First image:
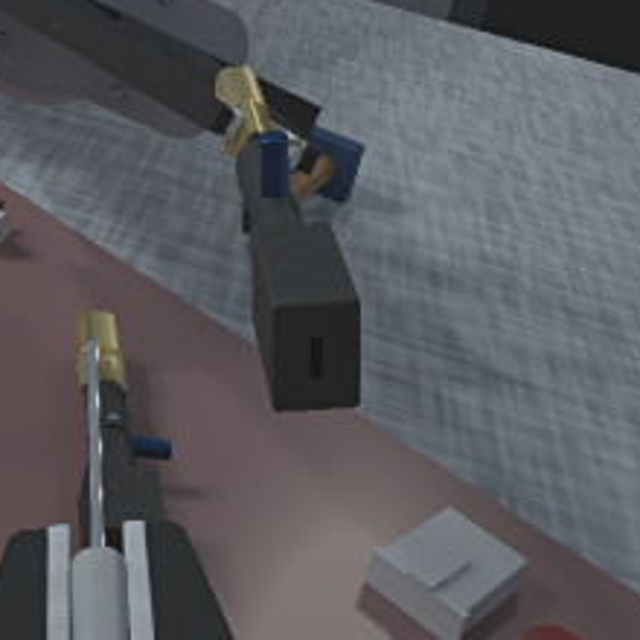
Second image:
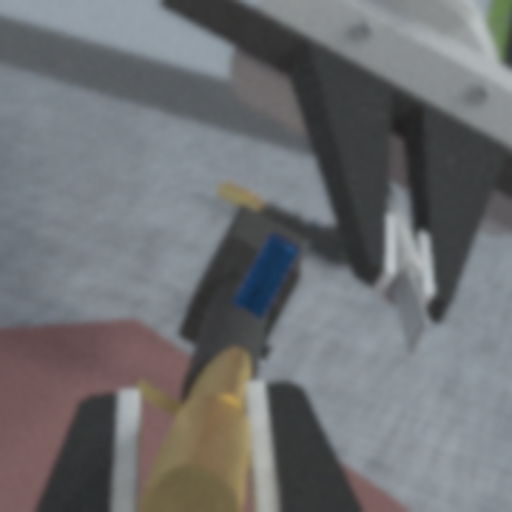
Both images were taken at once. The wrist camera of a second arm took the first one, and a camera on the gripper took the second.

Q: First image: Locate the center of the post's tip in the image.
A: (93, 358)
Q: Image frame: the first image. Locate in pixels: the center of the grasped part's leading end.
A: (316, 358)
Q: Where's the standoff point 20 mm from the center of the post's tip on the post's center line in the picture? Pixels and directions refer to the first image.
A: (90, 263)
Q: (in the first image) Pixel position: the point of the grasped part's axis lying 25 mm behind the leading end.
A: (284, 251)
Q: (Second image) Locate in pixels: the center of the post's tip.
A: (419, 337)
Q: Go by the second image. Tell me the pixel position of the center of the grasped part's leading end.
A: (249, 265)
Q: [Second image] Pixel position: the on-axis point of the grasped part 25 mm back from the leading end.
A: (235, 319)
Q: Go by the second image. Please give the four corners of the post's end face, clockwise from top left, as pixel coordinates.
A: (424, 319), (431, 323), (414, 356), (407, 352)
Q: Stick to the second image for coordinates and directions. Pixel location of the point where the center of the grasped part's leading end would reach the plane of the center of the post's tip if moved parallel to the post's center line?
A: (249, 263)
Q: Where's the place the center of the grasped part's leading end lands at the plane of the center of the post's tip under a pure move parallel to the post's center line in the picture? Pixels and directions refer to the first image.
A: (319, 365)
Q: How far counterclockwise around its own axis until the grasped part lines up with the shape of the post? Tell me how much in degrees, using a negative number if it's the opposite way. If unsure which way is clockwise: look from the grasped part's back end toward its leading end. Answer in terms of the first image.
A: 1
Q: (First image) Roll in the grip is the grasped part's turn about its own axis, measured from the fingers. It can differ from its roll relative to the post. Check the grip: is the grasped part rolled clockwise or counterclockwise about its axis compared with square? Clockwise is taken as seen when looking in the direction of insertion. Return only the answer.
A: Clockwise
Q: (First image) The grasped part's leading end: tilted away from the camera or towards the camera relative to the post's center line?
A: Towards
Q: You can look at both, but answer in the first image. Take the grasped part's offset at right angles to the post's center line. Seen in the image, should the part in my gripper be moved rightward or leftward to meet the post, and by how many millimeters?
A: Leftward, 25.1 mm
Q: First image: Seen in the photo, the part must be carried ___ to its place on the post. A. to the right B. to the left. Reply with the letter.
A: B
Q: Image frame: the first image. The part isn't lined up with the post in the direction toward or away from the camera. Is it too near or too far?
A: Too far
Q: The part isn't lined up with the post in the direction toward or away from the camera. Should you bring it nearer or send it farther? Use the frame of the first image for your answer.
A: Nearer
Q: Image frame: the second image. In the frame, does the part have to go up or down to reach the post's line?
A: It has to go down in the frame.
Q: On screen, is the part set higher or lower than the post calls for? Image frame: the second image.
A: higher
